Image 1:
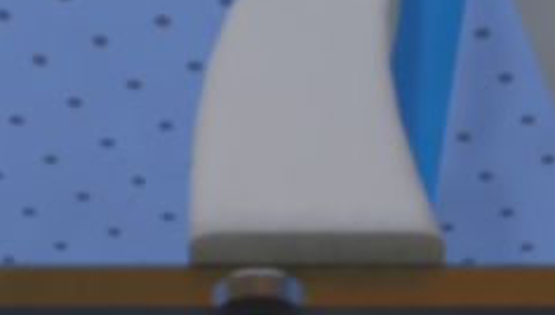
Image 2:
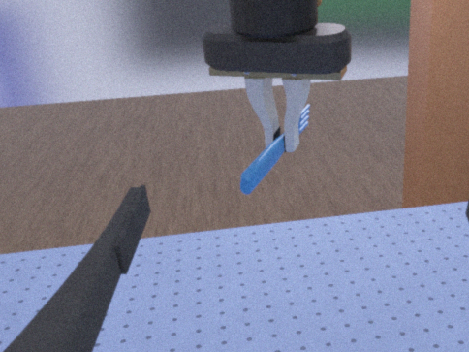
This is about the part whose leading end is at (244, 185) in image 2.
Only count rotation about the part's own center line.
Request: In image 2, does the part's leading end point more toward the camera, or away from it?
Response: Toward

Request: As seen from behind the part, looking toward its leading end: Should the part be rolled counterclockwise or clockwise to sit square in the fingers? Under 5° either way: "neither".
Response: Clockwise
